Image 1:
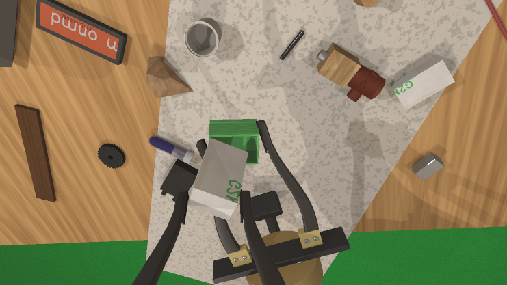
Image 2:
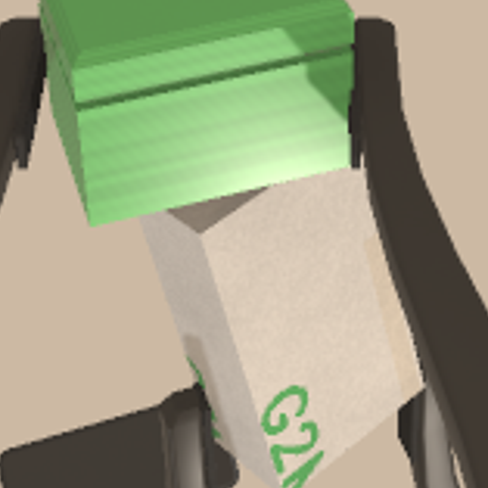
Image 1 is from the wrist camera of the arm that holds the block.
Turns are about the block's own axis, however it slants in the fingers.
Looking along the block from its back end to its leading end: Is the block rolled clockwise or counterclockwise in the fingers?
clockwise

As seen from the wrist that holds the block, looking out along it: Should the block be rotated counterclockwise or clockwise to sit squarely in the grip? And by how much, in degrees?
20° counterclockwise
